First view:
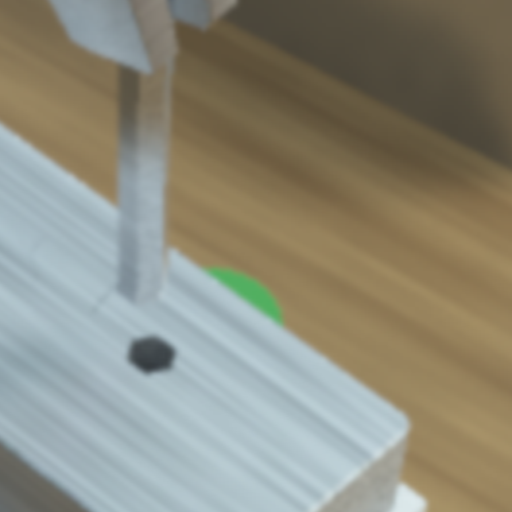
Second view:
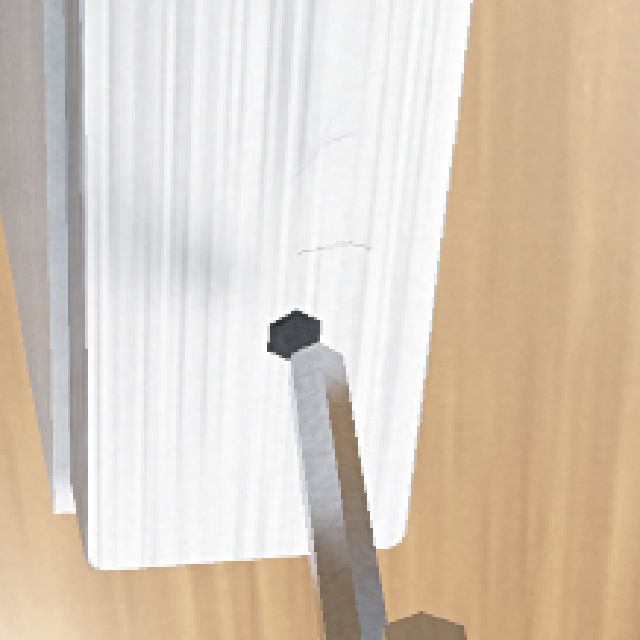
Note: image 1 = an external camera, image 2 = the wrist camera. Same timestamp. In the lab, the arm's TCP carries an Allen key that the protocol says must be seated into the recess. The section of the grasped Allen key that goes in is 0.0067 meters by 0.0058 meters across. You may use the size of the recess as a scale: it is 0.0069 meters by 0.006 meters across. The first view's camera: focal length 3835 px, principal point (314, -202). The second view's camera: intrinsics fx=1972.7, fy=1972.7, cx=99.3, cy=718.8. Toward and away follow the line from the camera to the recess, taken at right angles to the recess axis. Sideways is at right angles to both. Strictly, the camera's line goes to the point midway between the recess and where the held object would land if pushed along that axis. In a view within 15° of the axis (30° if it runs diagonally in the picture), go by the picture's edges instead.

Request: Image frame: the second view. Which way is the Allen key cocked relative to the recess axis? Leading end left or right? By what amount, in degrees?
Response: 7 deg right
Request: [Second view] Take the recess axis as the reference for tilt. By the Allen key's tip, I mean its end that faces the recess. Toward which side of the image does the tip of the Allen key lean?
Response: Right
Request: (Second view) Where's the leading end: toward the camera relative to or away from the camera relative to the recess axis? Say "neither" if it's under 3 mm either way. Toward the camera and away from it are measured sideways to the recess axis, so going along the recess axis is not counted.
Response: neither
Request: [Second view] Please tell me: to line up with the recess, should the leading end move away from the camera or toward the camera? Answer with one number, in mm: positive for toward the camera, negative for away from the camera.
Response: -2.4
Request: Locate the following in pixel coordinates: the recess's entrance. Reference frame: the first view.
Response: (151, 354)
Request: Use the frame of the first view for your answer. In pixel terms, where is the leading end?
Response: (142, 287)
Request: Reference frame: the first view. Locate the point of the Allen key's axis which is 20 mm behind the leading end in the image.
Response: (143, 191)
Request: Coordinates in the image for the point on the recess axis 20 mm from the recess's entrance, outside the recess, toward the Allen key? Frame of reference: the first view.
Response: (162, 248)
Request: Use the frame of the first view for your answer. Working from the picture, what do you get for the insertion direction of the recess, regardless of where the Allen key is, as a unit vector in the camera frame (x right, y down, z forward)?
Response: [-0.10, 0.76, 0.64]
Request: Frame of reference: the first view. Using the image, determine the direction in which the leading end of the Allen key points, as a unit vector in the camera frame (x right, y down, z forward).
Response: [-0.04, 0.69, 0.73]
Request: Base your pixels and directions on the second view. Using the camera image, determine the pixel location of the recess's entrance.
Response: (294, 336)
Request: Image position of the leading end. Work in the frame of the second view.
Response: (315, 366)
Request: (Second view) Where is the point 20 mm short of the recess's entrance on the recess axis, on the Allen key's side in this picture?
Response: (331, 435)
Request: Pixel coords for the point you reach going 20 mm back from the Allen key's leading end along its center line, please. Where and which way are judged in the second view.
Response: (331, 478)
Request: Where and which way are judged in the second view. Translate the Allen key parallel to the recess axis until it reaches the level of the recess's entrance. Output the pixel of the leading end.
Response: (296, 315)
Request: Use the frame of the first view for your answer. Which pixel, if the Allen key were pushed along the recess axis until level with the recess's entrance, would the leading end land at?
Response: (136, 343)
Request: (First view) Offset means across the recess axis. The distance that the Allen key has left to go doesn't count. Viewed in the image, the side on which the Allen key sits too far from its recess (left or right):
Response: Left
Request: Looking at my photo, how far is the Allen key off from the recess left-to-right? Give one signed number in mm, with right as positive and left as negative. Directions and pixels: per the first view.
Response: -2.0 mm
